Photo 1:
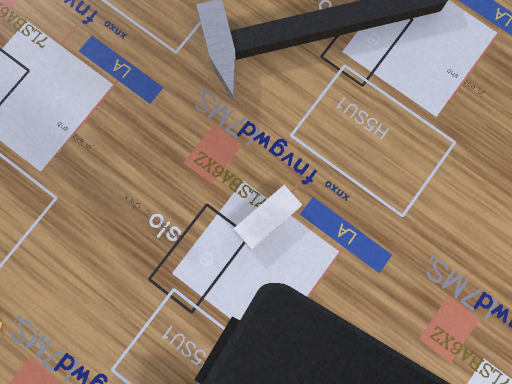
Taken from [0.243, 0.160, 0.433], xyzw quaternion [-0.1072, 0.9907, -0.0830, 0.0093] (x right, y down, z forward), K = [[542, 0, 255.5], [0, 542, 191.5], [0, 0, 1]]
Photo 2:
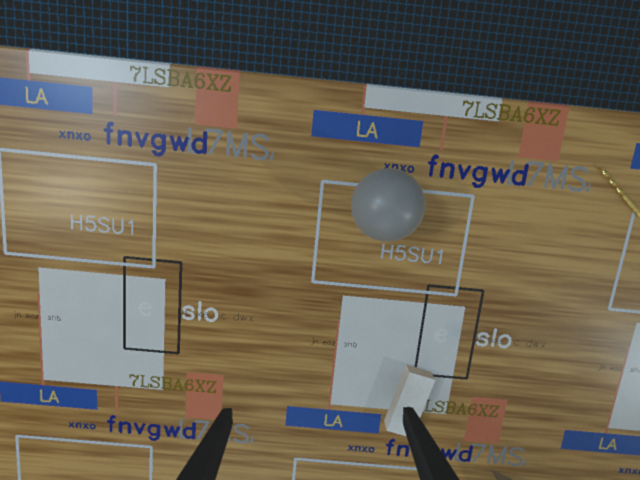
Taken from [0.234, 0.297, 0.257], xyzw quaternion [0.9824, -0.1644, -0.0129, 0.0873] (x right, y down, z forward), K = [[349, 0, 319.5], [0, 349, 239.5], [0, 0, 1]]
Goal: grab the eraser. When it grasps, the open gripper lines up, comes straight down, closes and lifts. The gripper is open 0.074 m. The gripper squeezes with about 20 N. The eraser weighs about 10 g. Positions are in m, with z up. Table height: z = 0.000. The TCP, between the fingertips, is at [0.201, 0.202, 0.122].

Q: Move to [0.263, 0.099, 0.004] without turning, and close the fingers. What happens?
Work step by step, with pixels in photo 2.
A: Open fingertips: [387, 402] and [479, 401]
Their height above the table: 0.004 m
Way in: clear.
The fingers overlap it by 0.007 m from their tips.
Width at the pads: 0.021 m
Once gripped, the pads press on it head-on.
Weight: about 10 g
Center of mass: [408, 401], 0.002 m horizontally from the middle of where it's gripped
The pads can hold that.
Answer: It's held firmly, and lifts cleanly.

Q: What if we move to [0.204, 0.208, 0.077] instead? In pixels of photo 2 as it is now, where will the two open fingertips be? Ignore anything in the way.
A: [253, 349] and [386, 348]
